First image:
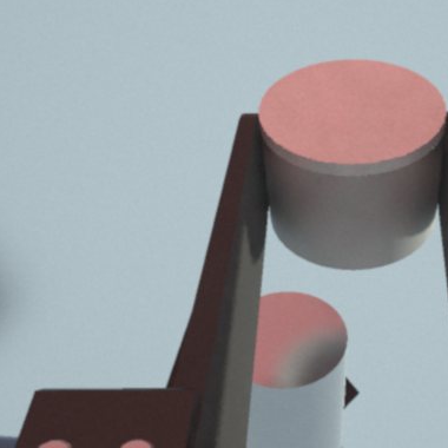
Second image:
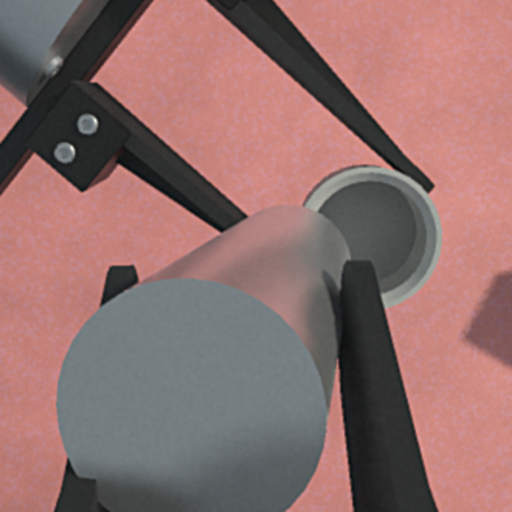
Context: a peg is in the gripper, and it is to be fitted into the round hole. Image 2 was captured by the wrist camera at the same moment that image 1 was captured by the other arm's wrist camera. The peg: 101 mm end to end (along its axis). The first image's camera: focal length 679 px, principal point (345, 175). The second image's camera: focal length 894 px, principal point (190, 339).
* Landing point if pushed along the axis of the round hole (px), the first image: (276, 251)
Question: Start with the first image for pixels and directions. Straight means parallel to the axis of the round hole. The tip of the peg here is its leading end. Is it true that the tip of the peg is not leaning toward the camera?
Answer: Yes
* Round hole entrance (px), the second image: (368, 240)
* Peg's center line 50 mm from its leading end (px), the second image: (255, 314)
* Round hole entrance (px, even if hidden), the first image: (353, 209)
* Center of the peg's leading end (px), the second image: (286, 268)
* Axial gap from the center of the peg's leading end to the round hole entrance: 0.0252 m
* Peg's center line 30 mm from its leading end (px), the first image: (287, 422)
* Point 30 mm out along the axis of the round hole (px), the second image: (379, 256)
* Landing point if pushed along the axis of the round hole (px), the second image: (288, 254)
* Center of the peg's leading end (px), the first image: (285, 336)
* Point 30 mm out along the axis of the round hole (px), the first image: (354, 308)
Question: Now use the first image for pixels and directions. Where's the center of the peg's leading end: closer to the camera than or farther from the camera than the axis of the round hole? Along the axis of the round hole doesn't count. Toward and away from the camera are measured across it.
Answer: Closer
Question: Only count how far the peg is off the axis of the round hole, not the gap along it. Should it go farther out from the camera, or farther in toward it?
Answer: Farther out from the camera, 10.2 mm.
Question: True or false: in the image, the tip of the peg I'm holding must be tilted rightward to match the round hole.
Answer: False
